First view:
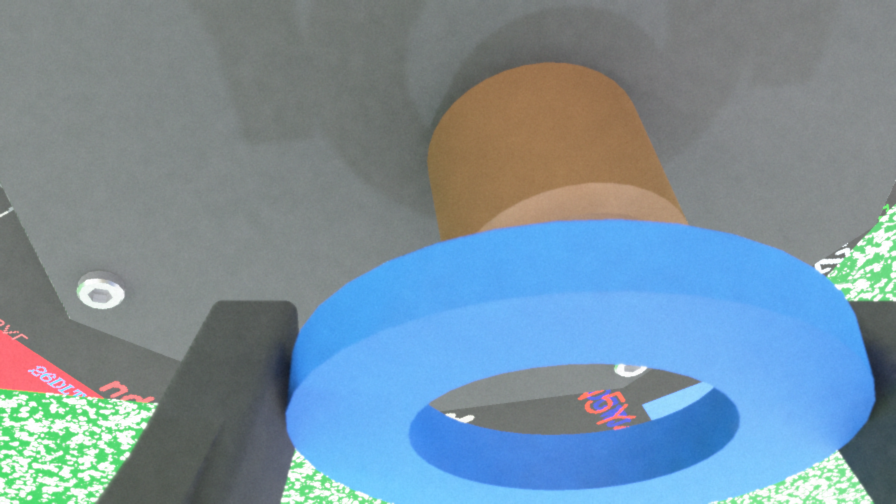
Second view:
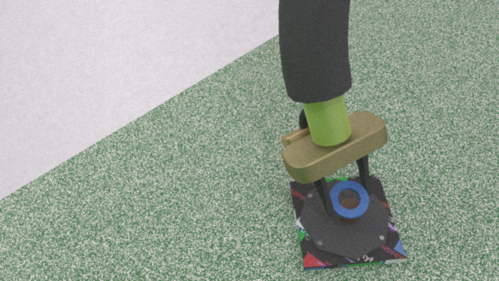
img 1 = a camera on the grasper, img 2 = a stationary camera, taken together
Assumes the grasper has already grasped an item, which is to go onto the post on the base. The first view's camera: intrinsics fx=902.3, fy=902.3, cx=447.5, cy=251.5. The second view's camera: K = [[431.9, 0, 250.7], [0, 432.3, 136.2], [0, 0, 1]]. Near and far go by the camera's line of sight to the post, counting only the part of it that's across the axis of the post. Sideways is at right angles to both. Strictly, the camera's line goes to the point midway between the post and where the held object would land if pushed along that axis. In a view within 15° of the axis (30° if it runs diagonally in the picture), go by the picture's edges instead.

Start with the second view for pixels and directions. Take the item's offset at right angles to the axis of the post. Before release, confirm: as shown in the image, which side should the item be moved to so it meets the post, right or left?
Right
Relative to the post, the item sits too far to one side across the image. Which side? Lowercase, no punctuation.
left
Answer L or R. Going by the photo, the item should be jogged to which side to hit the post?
R
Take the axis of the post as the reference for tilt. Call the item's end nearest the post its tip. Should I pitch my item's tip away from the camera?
No.
